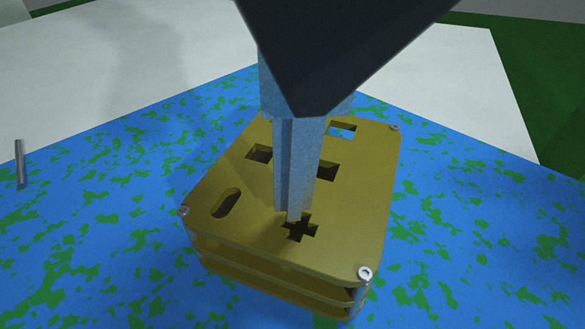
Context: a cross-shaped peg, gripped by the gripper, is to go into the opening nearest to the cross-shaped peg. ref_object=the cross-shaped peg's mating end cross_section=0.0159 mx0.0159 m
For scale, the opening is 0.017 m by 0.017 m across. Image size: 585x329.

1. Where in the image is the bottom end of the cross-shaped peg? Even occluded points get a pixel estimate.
(291, 205)
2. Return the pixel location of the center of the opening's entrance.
(298, 225)
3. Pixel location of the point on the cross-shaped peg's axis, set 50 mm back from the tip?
(298, 122)
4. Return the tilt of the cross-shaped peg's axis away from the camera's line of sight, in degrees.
30°
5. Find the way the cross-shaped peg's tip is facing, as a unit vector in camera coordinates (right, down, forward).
[-0.04, 0.62, 0.78]
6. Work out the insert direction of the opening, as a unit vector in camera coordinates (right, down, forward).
[-0.01, 0.73, 0.68]
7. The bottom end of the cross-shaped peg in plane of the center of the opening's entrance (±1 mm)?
No
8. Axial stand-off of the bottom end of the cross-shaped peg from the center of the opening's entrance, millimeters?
13.8 mm
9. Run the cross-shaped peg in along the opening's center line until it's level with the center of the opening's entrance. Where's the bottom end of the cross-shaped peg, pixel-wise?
(291, 223)
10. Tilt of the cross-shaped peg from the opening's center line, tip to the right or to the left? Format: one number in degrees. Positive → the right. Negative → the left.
-2
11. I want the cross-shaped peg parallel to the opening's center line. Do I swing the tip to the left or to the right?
Right
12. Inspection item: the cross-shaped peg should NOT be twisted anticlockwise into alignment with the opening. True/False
True
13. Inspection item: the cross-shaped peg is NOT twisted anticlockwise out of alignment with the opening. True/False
False
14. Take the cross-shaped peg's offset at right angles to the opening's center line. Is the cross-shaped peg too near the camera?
No
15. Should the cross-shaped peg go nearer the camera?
Yes
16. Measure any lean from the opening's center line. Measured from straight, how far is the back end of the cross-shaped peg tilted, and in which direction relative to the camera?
9°, toward the camera
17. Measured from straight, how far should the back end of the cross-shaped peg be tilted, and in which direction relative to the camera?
9°, away from the camera
